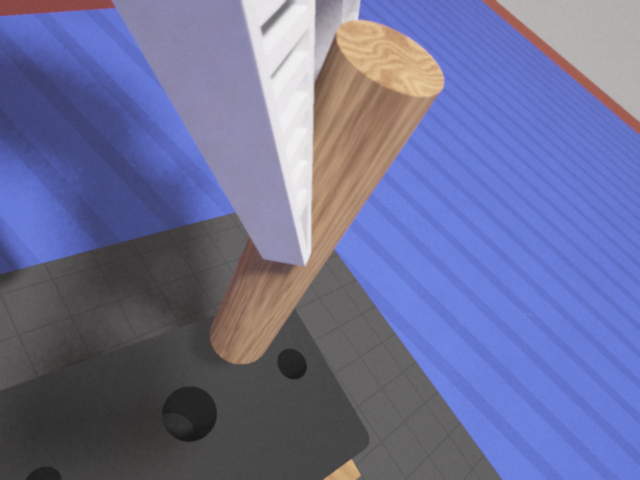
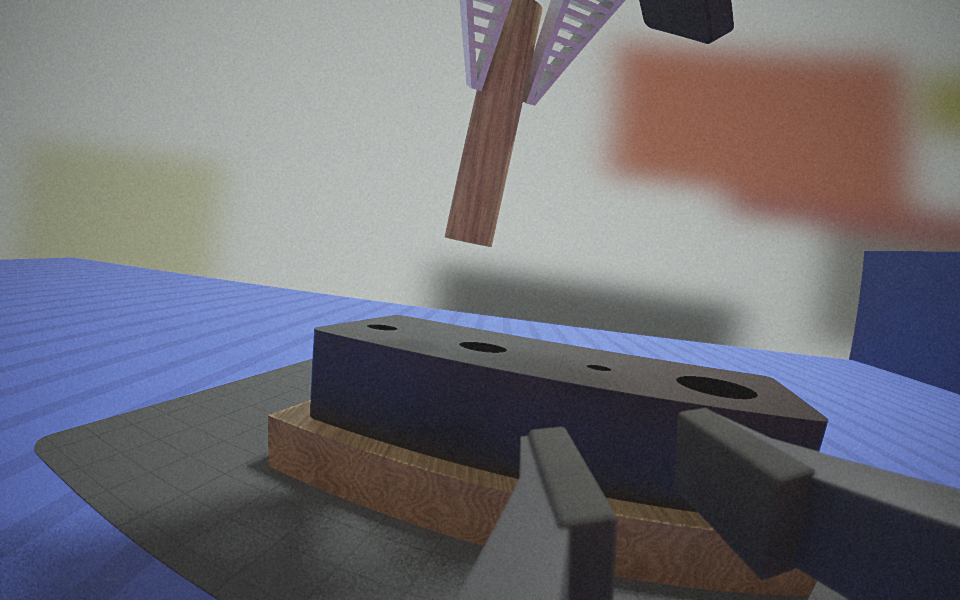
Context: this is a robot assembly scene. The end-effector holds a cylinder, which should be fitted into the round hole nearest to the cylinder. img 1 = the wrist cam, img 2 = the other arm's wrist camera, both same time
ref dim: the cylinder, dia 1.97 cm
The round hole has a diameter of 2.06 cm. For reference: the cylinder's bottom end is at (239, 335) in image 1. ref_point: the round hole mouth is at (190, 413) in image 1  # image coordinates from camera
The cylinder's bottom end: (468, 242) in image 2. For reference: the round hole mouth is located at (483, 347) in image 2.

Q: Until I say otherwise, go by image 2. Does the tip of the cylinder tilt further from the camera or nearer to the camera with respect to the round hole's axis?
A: further
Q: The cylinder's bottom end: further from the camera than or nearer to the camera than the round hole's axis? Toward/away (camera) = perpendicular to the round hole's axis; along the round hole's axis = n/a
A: nearer
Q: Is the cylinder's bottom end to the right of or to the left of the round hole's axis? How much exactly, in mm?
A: left, 11.6 mm
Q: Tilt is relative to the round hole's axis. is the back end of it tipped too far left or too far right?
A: right
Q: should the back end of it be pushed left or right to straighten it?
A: left
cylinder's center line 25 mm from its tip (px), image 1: (259, 299)
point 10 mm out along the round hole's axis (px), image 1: (197, 404)
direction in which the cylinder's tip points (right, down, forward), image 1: [-0.36, 0.58, 0.73]
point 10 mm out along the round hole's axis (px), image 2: (486, 324)
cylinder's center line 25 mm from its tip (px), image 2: (480, 182)
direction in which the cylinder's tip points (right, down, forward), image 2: [-0.21, 0.97, 0.15]
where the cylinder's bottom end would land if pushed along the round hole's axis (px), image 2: (455, 345)
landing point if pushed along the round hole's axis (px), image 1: (203, 383)
